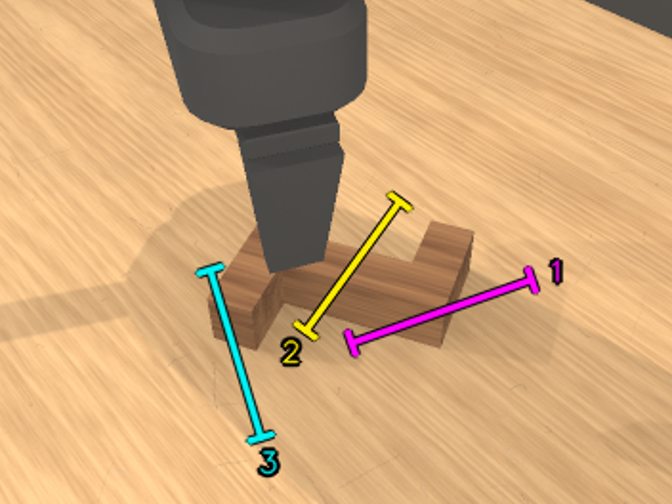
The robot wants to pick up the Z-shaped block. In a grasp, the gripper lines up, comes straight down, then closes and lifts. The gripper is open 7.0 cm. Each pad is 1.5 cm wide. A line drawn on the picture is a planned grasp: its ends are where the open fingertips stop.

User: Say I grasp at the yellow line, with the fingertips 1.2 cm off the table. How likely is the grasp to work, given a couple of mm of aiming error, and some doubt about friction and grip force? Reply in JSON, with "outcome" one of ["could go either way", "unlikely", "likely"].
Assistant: {"outcome": "likely"}
